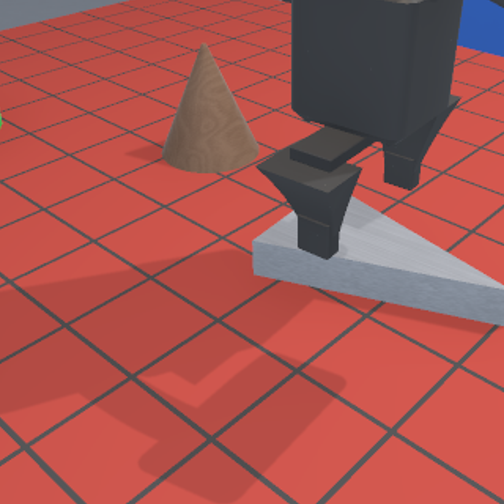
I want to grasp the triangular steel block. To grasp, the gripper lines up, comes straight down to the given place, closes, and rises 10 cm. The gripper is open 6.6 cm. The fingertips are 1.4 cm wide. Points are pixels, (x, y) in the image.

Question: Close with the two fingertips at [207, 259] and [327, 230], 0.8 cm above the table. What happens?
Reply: A finger hits the triangular steel block on the way in.
